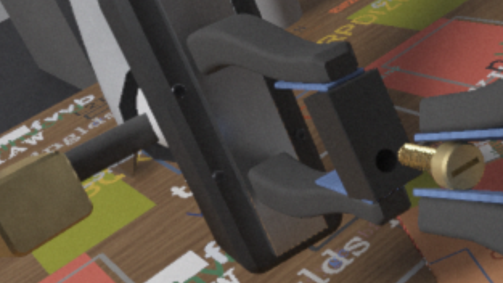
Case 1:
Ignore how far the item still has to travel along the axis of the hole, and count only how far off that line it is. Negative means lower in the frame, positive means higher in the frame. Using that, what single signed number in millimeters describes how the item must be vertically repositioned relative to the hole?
-1.3 mm
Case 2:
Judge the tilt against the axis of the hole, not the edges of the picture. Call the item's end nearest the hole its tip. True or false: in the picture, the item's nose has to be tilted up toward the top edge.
False
